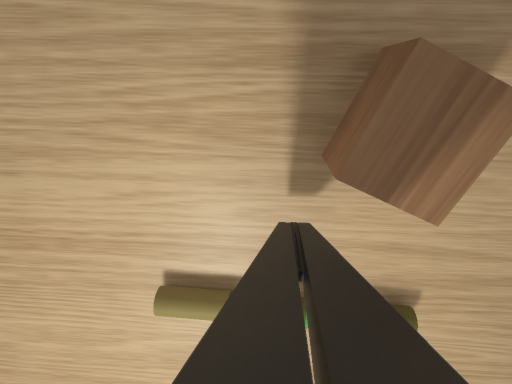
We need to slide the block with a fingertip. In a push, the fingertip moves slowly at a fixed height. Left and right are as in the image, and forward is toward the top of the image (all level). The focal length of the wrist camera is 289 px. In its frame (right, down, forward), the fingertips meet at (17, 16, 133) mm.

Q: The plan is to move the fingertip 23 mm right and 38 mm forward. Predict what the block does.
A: It slides, and turns clockwise by about 10° (seen from above).

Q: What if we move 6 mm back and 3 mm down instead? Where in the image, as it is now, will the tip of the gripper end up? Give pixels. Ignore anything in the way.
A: (292, 235)

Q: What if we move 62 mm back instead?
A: (288, 327)

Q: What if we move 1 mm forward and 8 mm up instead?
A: (294, 233)
